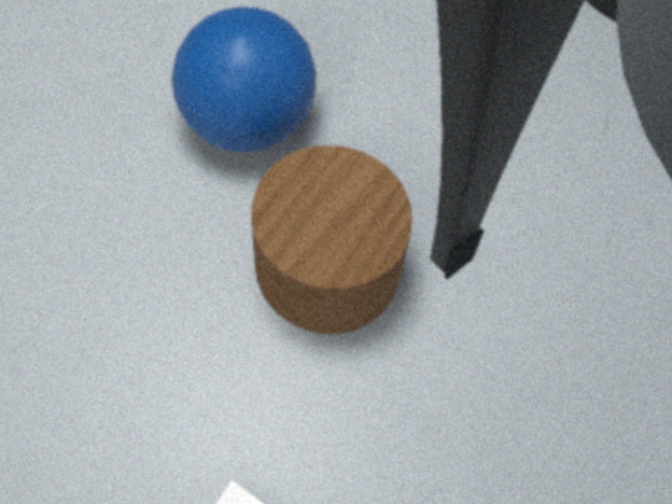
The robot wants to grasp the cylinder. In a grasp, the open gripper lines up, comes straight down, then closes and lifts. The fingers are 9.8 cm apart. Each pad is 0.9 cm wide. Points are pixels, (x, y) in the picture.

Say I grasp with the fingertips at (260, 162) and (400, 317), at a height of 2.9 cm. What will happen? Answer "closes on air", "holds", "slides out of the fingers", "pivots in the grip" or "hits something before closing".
holds
